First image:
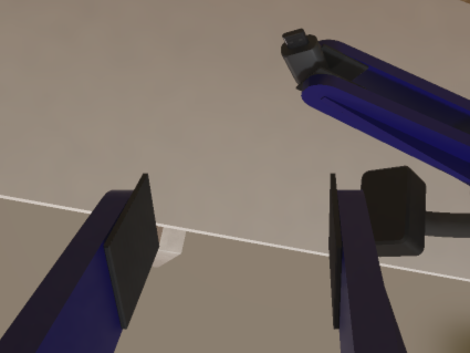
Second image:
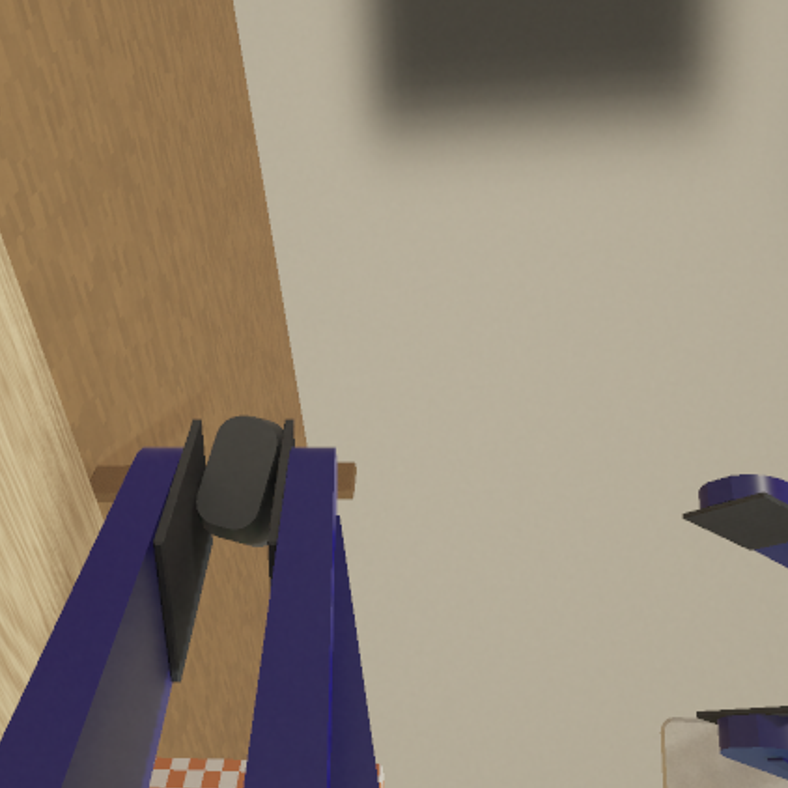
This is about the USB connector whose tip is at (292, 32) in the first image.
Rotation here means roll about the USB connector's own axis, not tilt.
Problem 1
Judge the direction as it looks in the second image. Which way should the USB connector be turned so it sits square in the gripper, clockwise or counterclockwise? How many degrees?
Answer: 15 degrees counterclockwise
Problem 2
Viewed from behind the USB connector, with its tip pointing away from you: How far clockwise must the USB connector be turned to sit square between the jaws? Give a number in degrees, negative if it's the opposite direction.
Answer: -15
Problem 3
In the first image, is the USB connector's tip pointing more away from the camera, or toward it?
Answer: toward
